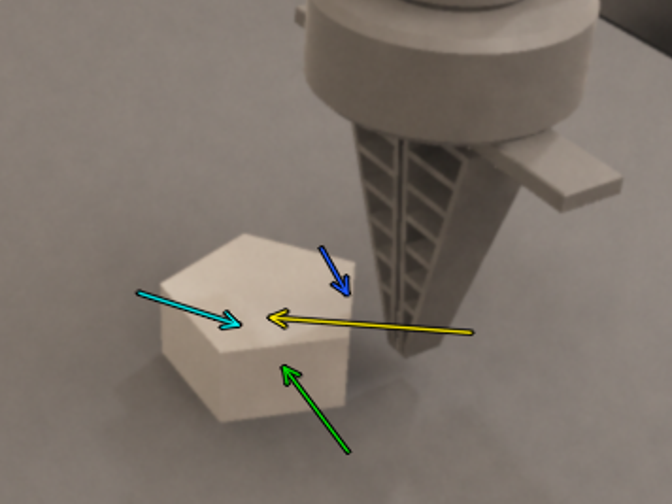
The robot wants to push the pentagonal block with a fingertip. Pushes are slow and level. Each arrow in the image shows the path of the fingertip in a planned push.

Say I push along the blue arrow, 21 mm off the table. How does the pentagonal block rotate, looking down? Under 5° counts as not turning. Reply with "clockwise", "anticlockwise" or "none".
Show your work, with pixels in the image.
The push goes from (321, 248) to (347, 293).
In the image, it goes mostly down.
The center of mass is at (264, 326). Projected to the push's height, it's at (265, 310).
The push's line passes right of the center of mass.
Pushing down, right of the center of mass, turns it clockwise.
Answer: clockwise
